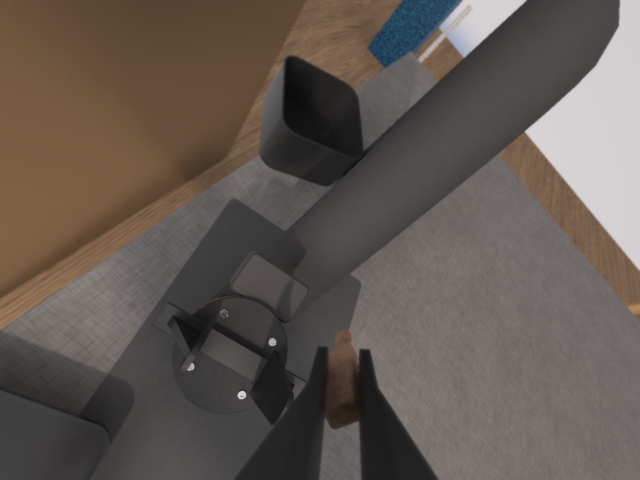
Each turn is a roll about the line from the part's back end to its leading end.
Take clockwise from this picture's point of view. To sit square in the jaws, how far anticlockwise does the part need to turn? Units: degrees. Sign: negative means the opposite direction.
-27
